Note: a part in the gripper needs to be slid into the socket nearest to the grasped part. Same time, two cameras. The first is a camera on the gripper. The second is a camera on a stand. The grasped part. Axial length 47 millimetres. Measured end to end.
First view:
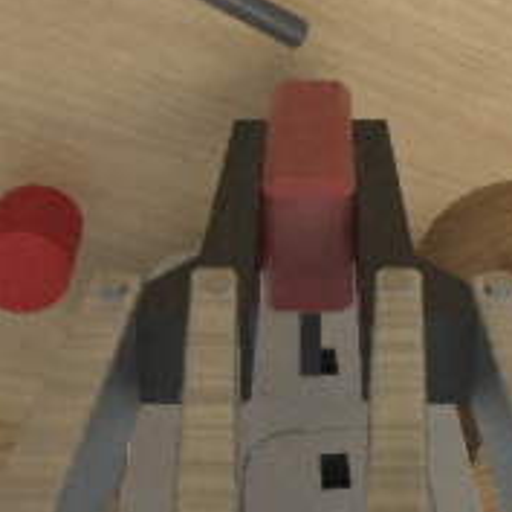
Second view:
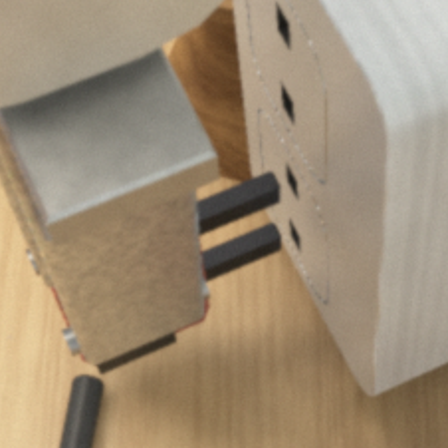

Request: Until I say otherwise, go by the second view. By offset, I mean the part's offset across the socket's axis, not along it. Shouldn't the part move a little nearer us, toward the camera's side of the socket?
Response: No
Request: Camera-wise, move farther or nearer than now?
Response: Farther
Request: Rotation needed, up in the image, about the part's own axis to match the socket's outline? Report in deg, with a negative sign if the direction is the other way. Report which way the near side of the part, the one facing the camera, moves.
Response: 4
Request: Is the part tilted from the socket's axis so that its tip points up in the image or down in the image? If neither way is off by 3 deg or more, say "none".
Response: none
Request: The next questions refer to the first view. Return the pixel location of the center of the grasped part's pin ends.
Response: (310, 327)
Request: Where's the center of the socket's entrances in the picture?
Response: (320, 323)
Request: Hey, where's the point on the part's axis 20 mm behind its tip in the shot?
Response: (310, 244)
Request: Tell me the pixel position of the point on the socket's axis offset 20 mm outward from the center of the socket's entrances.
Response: (320, 243)
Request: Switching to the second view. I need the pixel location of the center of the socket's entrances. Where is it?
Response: (293, 209)
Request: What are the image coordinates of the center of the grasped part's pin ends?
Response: (278, 211)
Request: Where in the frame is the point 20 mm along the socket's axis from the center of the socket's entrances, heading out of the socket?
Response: (204, 246)
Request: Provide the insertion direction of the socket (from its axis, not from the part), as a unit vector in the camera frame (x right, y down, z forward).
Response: [0.89, -0.40, 0.20]
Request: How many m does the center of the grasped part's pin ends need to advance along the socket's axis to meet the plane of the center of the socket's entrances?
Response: 0.004 m
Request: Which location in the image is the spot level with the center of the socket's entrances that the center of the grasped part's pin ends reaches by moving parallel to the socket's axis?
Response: (297, 203)
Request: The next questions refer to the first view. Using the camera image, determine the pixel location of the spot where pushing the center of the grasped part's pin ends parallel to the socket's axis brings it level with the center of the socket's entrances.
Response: (311, 344)
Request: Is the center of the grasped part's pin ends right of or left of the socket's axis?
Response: left
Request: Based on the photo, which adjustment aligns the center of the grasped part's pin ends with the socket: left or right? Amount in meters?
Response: 0.002 m right
